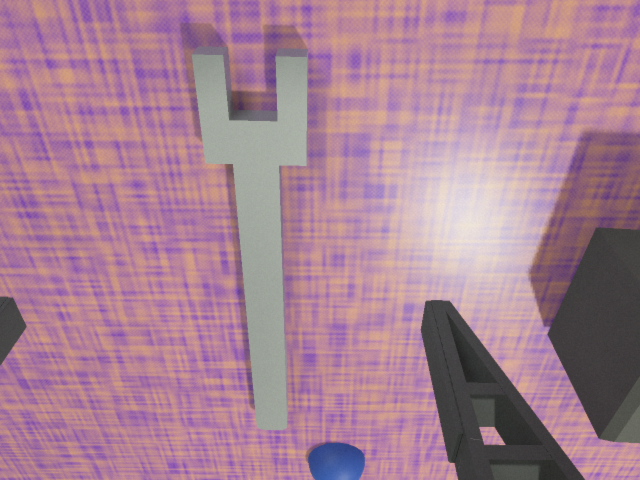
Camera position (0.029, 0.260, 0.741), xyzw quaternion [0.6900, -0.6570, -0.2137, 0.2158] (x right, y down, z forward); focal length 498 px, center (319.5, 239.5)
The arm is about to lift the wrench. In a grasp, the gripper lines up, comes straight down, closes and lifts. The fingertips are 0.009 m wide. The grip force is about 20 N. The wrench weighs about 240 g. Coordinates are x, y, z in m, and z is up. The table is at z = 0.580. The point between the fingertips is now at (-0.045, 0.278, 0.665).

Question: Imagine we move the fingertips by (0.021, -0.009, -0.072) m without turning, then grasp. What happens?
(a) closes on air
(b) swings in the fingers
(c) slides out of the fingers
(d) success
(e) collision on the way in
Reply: a

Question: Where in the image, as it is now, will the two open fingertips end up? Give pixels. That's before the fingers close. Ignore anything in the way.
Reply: (148, 98) and (426, 99)

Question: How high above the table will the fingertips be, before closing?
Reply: 0.013 m

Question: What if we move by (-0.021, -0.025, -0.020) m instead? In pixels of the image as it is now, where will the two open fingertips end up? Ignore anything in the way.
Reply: (175, 322) and (491, 325)

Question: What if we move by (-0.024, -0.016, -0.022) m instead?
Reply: (147, 322) and (455, 324)
